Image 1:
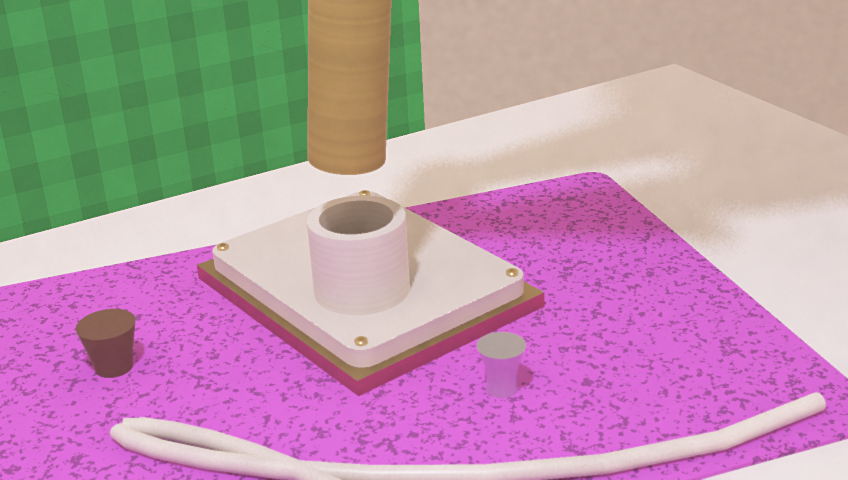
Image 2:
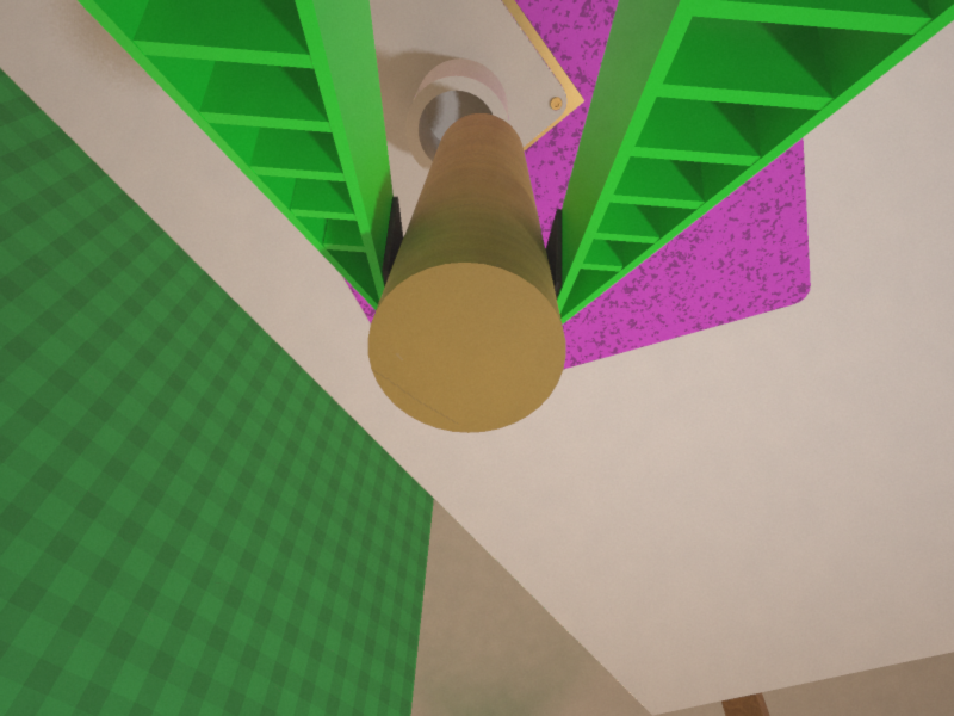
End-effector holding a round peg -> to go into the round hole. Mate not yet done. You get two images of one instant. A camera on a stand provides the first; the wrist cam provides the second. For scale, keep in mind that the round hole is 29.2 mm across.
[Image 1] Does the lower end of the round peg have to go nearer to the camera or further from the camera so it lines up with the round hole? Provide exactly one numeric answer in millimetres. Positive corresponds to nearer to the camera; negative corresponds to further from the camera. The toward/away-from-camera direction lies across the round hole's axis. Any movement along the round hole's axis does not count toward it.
-9.1

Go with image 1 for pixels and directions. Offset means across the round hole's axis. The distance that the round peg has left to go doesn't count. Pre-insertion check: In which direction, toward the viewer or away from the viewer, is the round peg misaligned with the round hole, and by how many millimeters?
Toward the viewer, 9.1 mm

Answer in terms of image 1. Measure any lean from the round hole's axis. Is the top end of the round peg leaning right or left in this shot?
Right.

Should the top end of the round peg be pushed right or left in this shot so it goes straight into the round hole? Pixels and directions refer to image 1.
Left.

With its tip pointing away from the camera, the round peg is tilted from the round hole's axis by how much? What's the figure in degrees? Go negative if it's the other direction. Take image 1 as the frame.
1
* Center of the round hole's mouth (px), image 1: (356, 217)
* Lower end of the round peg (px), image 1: (346, 158)
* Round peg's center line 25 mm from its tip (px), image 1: (347, 95)
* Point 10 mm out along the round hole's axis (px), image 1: (354, 193)
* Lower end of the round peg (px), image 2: (480, 160)
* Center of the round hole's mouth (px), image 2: (457, 132)
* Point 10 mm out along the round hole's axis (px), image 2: (456, 140)
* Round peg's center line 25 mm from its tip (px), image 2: (479, 179)
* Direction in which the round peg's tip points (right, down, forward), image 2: [0.02, -0.52, 0.85]
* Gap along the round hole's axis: 29.1 mm
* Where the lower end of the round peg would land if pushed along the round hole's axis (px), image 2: (482, 134)
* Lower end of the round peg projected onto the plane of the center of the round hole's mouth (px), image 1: (352, 228)
